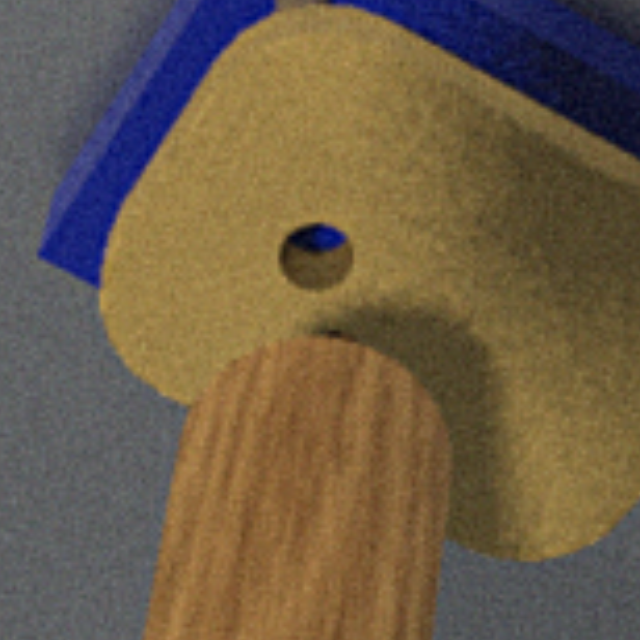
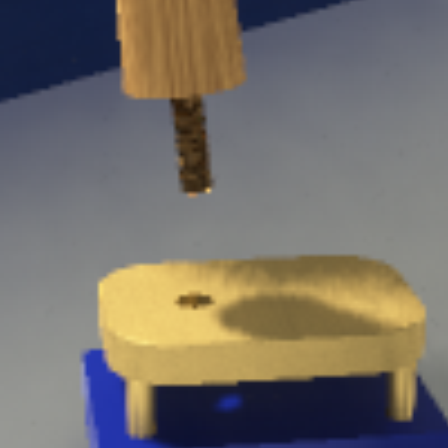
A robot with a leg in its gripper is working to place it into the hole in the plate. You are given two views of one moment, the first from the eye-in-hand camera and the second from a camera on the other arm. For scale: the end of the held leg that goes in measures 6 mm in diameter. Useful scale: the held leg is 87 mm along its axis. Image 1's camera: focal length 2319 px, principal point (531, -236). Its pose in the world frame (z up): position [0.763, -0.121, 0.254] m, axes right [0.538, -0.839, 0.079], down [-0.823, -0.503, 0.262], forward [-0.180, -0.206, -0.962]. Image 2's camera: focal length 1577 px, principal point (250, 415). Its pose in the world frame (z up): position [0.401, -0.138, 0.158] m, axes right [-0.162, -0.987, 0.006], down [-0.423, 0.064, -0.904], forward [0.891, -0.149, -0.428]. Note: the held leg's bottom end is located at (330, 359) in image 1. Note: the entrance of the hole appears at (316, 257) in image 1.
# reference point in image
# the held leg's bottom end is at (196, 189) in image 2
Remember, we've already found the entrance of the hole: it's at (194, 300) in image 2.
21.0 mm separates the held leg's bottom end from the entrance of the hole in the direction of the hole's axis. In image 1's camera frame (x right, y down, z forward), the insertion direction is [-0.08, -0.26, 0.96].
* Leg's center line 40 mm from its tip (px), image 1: (293, 606)
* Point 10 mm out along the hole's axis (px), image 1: (315, 308)
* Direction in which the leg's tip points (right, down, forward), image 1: [-0.02, -0.18, 0.98]
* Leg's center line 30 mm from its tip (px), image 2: (178, 22)
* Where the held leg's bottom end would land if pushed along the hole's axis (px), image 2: (197, 297)
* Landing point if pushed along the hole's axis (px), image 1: (331, 248)
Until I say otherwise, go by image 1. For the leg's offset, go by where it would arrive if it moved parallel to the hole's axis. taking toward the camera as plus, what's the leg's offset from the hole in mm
+1 mm
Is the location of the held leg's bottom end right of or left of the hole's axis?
Right
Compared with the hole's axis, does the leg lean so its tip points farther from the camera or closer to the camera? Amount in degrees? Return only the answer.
Farther, 5°
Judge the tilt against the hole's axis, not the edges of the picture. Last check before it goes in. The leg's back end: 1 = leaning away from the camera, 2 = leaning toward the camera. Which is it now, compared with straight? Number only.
2
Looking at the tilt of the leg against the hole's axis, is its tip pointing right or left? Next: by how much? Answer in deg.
Right, 4°
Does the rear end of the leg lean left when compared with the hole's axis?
Yes
